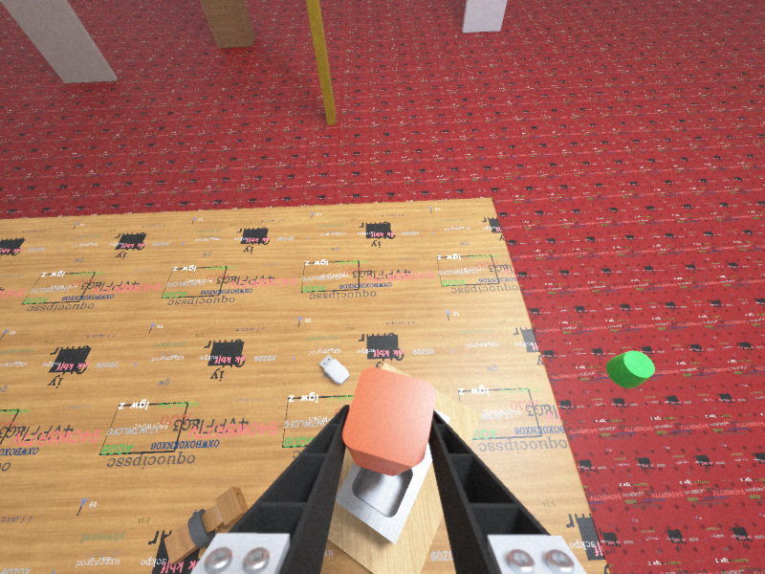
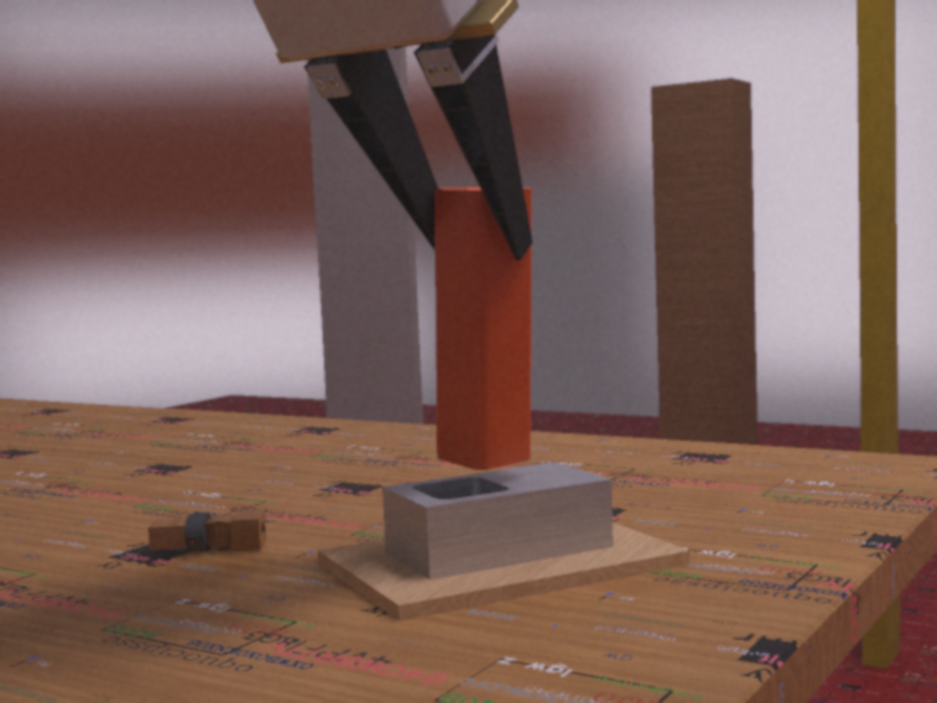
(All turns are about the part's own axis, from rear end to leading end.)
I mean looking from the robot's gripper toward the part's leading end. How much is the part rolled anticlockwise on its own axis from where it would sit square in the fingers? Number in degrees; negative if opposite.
-15

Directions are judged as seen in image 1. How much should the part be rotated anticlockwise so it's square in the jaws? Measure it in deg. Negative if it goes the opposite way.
15

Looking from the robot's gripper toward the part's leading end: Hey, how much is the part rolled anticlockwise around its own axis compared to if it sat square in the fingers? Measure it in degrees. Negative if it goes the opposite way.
-15

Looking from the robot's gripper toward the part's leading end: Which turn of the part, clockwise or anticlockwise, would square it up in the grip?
Anticlockwise

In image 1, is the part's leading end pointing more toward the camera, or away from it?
Away
